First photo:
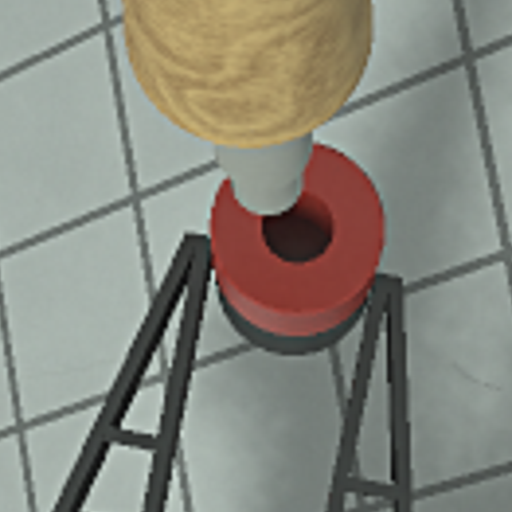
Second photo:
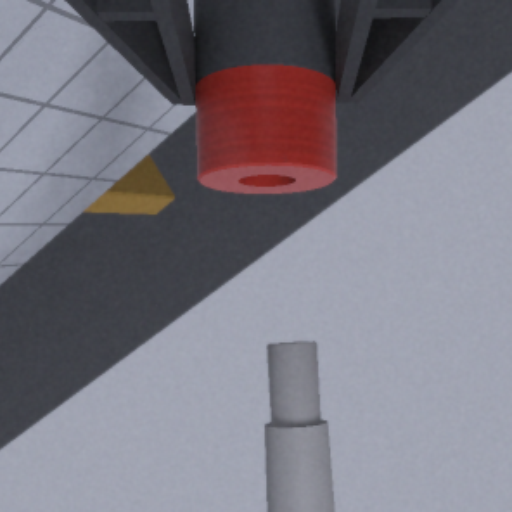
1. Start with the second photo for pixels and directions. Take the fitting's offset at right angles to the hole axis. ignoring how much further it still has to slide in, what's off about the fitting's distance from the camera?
it's too close

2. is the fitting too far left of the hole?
no

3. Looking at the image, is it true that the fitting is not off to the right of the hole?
No

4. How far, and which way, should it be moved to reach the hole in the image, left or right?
3.8 mm left

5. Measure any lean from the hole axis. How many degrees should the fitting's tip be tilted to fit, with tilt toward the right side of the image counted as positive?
3°

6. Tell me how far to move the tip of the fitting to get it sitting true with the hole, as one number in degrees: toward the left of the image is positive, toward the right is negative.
-3°

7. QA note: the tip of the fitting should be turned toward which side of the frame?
Right
